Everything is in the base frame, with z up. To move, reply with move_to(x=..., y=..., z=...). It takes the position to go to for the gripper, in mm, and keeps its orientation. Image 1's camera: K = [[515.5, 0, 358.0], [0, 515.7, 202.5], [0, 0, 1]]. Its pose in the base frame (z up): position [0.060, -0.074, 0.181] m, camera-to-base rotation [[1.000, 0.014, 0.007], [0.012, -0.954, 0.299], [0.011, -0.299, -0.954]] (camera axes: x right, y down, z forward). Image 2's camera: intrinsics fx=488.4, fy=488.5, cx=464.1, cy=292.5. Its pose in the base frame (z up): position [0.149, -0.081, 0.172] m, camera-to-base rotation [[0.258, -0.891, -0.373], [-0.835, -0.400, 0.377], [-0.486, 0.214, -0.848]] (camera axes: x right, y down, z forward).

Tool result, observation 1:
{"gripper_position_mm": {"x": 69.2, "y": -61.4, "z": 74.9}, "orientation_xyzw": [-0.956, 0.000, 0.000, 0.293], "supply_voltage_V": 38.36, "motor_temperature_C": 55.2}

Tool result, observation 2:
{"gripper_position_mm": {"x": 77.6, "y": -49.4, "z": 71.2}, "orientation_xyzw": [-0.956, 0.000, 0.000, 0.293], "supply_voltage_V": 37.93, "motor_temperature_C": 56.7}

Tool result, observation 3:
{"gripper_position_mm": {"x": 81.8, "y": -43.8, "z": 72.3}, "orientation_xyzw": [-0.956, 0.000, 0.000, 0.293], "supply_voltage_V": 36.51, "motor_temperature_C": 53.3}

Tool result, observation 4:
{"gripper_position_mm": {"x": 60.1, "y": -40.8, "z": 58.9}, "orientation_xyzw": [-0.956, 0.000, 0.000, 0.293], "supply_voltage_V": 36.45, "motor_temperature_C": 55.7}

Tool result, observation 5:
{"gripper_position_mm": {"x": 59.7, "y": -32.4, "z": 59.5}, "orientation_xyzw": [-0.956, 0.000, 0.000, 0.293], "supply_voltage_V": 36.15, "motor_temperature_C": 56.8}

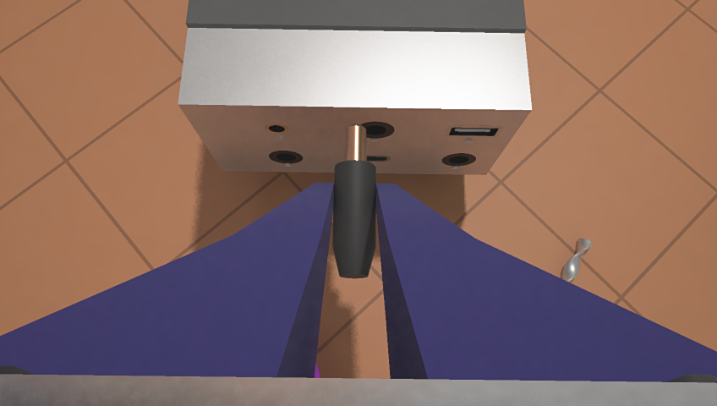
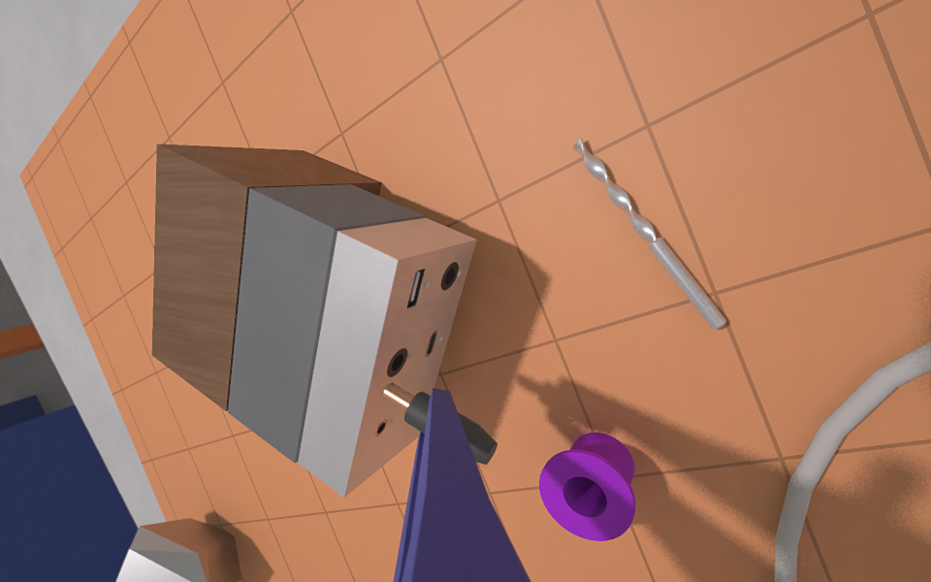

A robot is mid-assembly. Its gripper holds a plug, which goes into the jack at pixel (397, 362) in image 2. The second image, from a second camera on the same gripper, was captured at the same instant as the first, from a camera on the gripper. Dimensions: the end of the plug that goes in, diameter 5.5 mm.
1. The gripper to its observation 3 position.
move_to(x=81.8, y=-43.8, z=72.3)

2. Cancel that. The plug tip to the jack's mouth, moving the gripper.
move_to(x=64.9, y=-29.4, z=51.8)
